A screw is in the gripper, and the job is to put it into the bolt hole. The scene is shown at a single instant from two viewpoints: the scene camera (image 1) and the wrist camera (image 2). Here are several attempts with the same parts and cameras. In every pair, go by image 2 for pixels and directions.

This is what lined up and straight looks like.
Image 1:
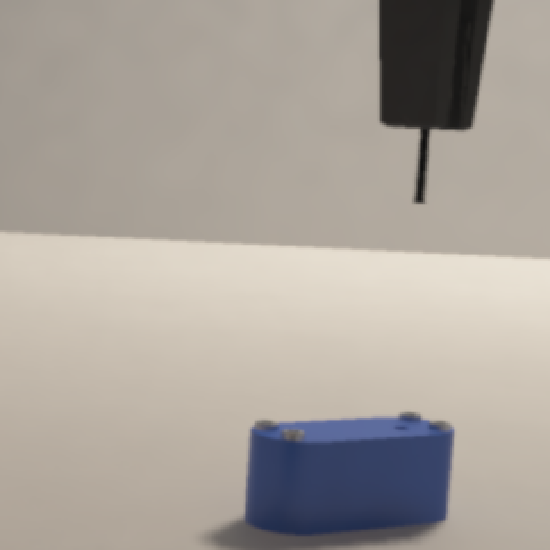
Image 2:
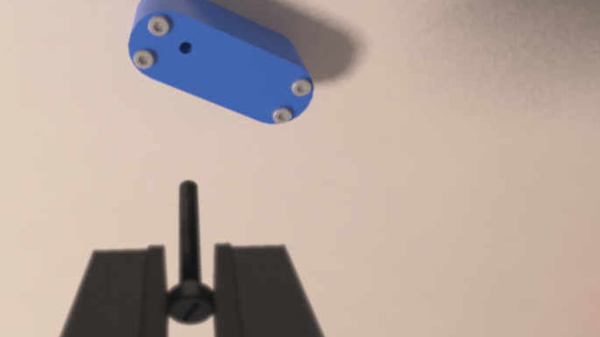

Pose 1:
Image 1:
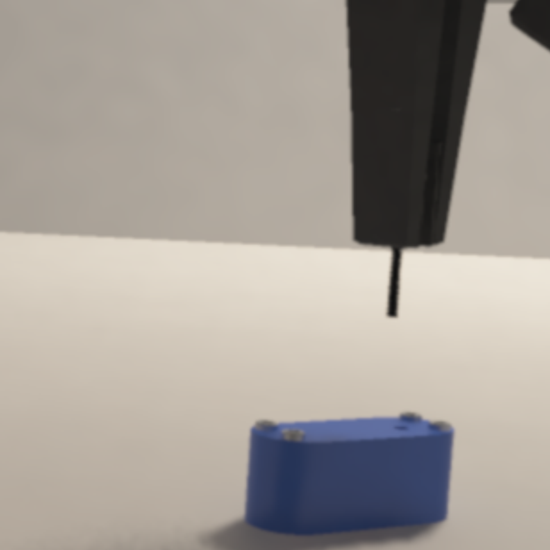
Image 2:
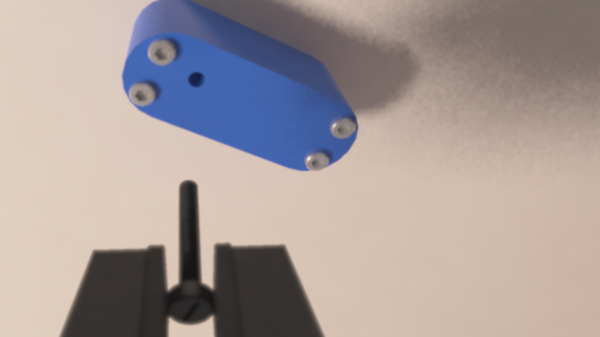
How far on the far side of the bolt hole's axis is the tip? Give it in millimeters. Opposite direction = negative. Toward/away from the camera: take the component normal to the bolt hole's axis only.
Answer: 5
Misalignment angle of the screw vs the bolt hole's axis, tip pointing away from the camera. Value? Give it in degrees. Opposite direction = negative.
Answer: 0
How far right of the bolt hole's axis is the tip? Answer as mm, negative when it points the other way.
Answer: -2
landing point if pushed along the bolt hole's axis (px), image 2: [186, 102]

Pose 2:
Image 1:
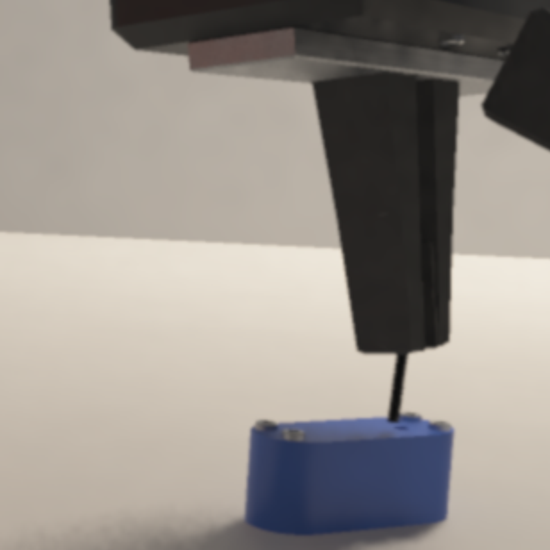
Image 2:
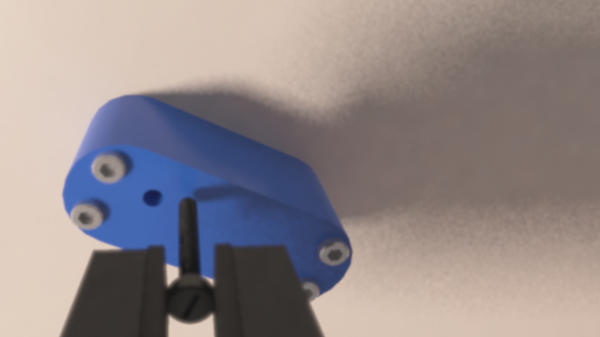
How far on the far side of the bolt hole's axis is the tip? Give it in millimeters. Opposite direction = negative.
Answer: -1
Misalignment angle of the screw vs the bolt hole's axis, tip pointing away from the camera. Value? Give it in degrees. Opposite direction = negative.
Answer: 4
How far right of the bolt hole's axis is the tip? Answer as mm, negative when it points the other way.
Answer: 6
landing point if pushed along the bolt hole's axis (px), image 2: [187, 196]

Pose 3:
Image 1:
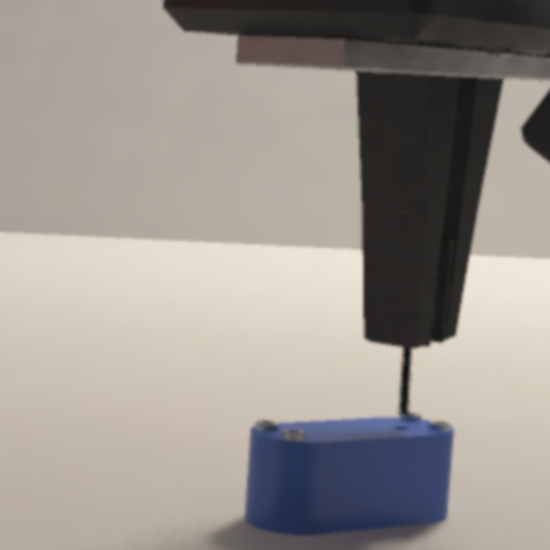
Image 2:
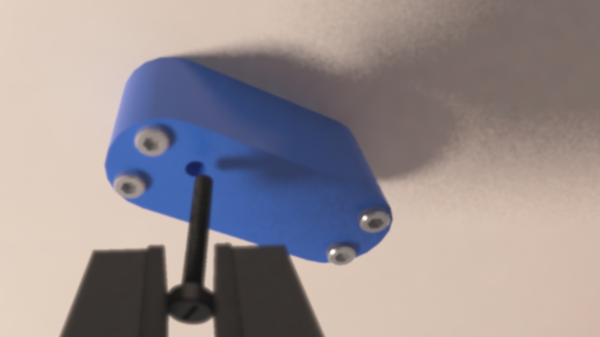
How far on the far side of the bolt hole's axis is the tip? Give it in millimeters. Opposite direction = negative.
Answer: -1
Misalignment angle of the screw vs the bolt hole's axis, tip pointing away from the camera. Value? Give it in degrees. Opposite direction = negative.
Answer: -3
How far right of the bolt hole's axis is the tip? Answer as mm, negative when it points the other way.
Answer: 1
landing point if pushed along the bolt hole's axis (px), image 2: [203, 165]

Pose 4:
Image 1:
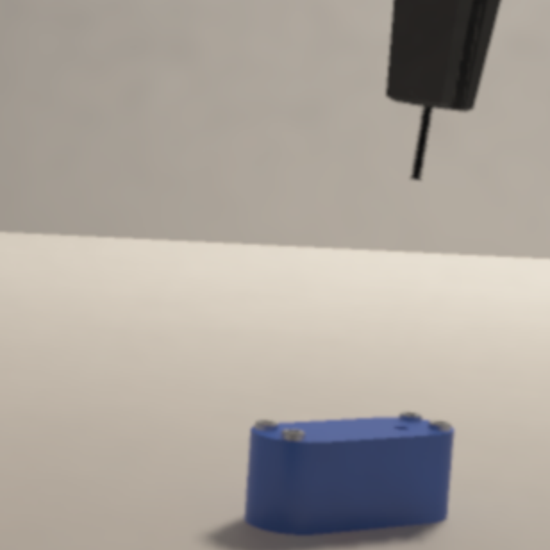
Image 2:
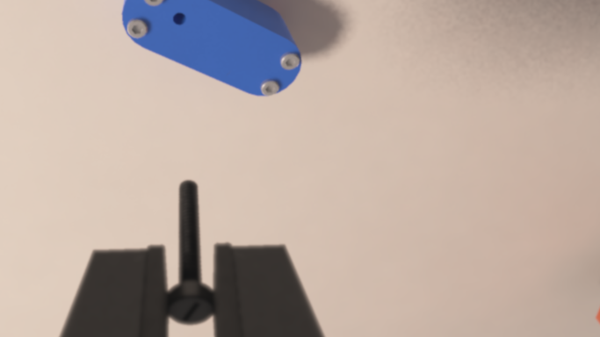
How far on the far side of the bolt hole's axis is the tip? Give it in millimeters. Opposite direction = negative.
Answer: 1
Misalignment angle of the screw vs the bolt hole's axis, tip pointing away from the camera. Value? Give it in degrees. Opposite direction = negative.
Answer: 5
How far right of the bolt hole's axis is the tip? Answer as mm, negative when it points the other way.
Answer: -1
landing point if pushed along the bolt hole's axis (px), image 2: [177, 24]
